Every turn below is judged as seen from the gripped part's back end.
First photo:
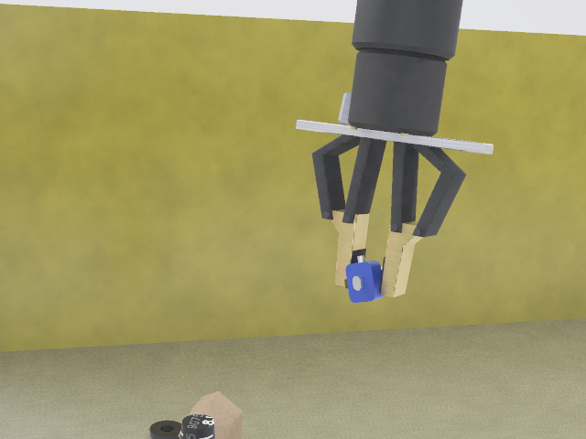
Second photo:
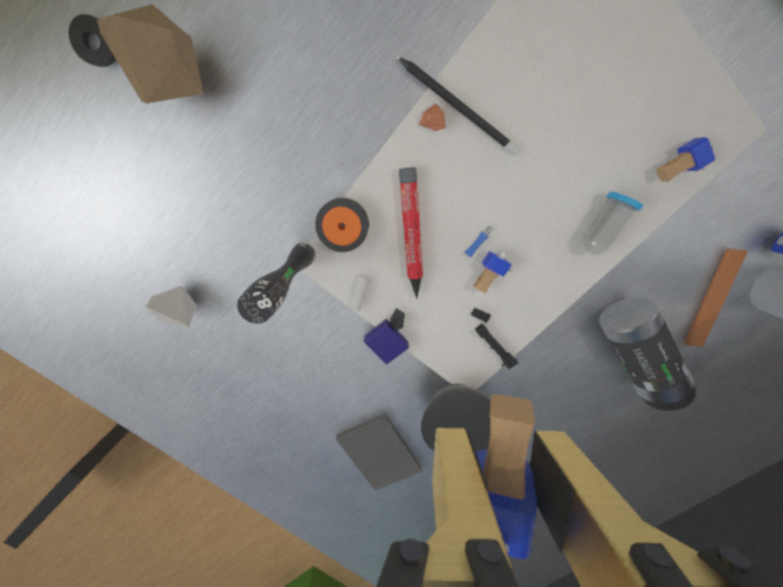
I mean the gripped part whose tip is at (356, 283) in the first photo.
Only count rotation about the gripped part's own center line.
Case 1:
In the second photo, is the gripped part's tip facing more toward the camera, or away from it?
Away
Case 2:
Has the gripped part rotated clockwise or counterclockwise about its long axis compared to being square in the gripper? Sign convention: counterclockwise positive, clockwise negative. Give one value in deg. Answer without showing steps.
-17
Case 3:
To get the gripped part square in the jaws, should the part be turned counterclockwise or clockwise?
Counterclockwise
